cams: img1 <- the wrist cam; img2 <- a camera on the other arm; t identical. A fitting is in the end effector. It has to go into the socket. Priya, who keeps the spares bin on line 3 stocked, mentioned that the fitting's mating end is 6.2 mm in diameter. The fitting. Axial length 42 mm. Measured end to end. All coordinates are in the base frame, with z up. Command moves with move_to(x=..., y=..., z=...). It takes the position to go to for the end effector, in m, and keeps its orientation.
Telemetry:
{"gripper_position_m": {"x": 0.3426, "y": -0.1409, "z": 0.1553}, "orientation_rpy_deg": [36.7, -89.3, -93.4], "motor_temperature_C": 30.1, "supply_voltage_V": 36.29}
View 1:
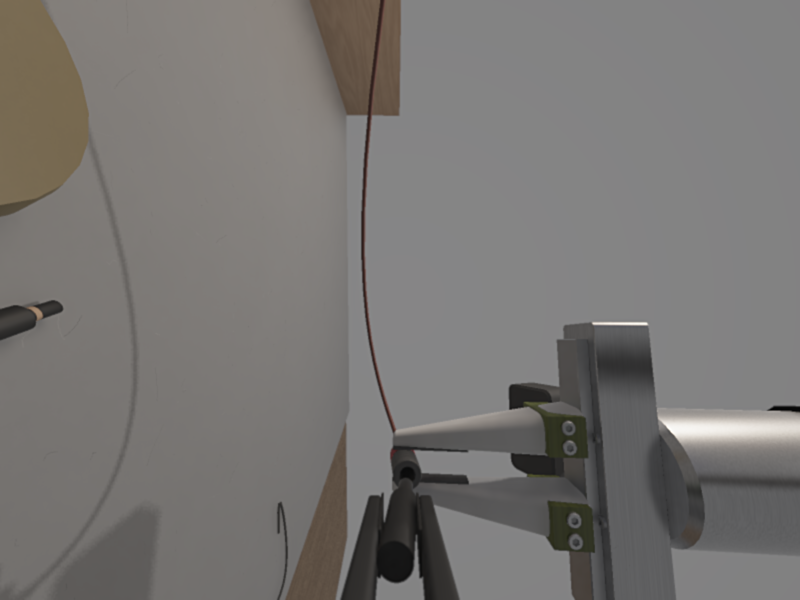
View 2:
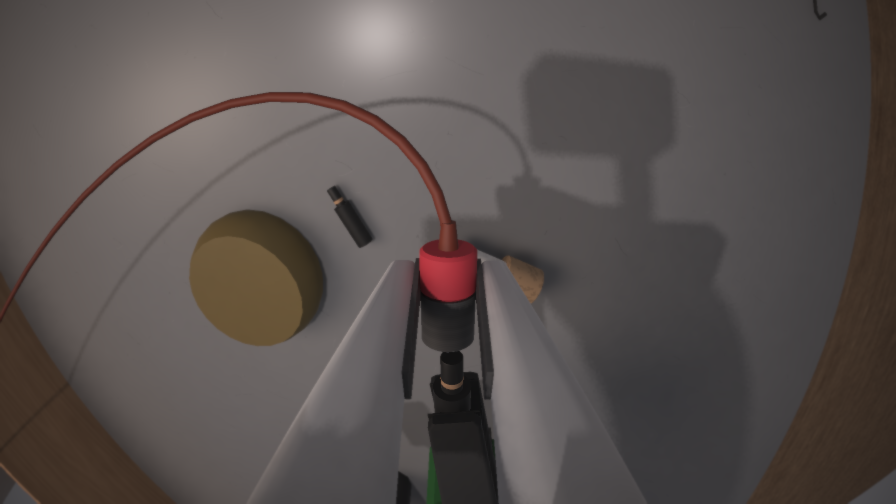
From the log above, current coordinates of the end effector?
{"x": 0.3426, "y": -0.1409, "z": 0.1553}

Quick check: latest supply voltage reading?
36.29 V

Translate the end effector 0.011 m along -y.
move_to(x=0.3426, y=-0.1519, z=0.1553)
